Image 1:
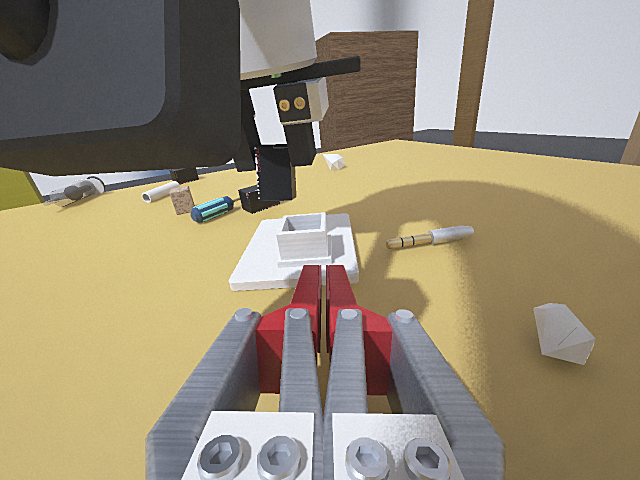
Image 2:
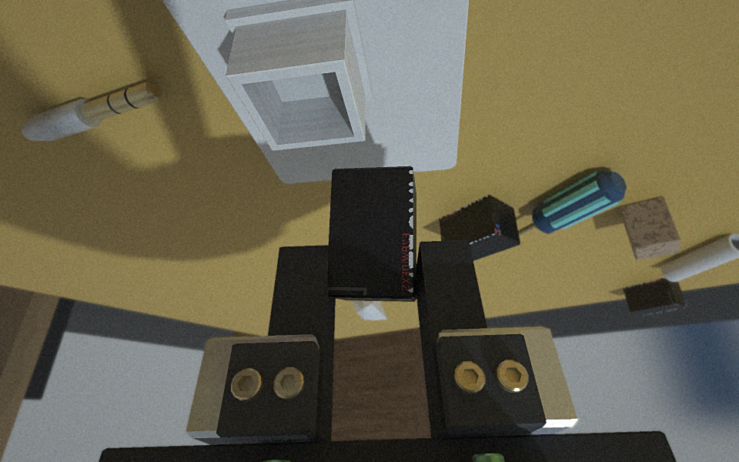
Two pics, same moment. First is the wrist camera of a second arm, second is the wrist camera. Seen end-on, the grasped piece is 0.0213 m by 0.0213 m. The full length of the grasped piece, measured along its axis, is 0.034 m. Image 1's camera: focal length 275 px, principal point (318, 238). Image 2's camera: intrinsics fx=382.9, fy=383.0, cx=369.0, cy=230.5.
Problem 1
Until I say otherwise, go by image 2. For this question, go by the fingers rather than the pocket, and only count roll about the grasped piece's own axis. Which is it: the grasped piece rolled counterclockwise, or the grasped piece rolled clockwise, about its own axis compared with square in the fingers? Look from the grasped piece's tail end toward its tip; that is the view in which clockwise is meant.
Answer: counterclockwise
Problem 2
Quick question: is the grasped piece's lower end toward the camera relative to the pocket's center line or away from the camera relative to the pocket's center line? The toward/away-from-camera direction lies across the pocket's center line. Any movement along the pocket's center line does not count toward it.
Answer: away
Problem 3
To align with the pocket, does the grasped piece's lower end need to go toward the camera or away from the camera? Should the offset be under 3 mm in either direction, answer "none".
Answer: toward
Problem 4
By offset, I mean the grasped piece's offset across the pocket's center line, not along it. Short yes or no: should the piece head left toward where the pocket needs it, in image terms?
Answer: Yes
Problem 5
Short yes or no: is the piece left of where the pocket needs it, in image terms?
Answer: No
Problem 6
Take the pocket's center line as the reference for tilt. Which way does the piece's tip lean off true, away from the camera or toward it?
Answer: Toward
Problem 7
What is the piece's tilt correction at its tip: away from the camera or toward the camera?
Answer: The tip needs 14° away from the camera.
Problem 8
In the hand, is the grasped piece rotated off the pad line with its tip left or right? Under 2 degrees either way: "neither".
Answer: right
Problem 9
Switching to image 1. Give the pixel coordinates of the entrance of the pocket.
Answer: (302, 222)
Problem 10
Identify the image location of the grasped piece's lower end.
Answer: (278, 199)
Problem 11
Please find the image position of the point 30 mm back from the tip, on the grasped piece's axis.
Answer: (275, 152)
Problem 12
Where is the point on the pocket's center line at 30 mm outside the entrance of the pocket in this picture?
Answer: (295, 173)
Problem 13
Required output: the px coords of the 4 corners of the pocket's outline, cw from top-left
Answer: (286, 216), (321, 214), (320, 228), (281, 231)
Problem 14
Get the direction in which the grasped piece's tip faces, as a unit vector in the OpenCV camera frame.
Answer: [0.02, 0.97, 0.23]
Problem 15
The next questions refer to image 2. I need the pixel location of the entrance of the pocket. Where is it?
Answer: (302, 112)
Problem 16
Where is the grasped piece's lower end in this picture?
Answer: (377, 180)
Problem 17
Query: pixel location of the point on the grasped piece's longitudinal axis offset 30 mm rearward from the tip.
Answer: (375, 285)
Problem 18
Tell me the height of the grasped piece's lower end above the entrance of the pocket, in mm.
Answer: 9.4 mm
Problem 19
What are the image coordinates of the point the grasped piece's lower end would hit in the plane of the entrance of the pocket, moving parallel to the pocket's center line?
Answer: (377, 153)
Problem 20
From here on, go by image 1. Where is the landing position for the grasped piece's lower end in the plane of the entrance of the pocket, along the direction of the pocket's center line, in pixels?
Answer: (280, 212)
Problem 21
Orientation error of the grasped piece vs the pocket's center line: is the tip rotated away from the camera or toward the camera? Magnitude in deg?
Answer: toward, 12 degrees
